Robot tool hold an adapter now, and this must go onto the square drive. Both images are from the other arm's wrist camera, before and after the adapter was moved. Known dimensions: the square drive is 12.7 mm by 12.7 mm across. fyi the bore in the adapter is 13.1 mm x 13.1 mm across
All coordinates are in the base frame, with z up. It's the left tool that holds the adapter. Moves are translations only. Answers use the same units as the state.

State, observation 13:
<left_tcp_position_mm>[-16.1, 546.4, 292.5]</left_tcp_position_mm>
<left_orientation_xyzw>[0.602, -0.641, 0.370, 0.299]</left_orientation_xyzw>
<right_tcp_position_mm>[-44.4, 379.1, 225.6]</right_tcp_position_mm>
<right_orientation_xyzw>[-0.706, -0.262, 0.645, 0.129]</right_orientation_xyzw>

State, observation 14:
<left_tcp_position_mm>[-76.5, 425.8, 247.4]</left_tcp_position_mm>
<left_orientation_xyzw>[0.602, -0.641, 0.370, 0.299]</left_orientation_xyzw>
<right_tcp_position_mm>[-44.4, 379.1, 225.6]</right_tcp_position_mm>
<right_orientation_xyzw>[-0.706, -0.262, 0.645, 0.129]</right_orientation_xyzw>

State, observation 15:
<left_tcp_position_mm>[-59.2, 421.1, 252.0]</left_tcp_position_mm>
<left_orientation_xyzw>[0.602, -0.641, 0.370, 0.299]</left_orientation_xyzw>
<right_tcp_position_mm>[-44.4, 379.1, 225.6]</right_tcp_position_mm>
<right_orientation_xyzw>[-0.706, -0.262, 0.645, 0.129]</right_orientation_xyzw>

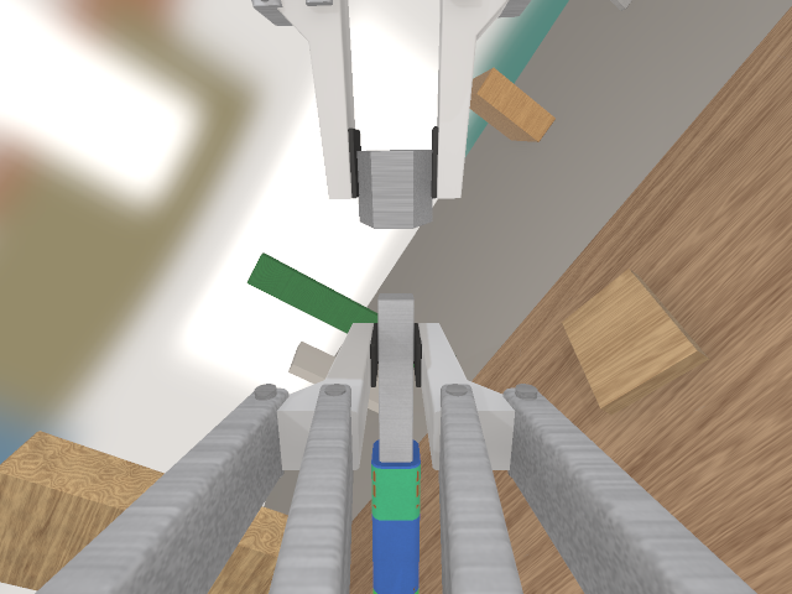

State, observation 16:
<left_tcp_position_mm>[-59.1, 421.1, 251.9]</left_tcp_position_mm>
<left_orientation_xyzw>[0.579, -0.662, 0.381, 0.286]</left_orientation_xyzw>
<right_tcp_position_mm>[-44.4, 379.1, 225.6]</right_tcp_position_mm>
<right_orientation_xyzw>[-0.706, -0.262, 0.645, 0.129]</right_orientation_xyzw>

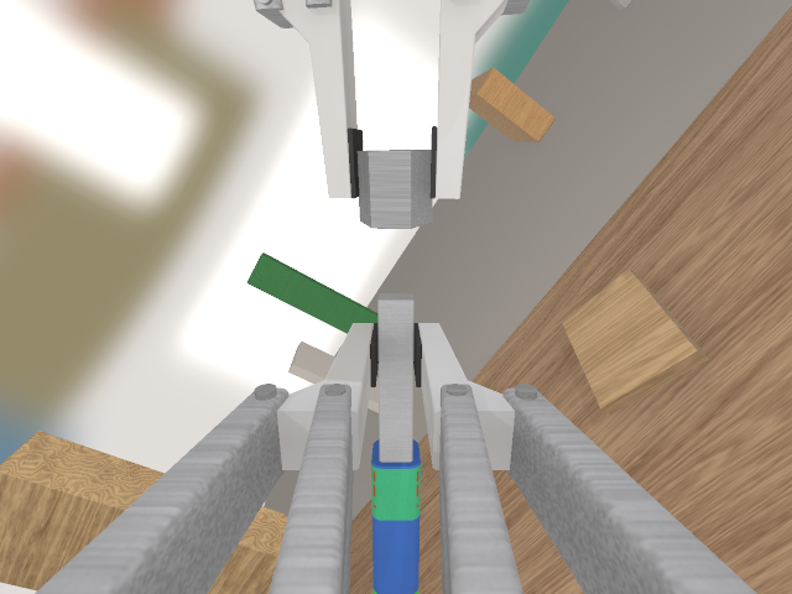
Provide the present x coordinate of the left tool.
-59.1 mm
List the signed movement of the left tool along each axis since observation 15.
[0.1, 0.0, -0.1]
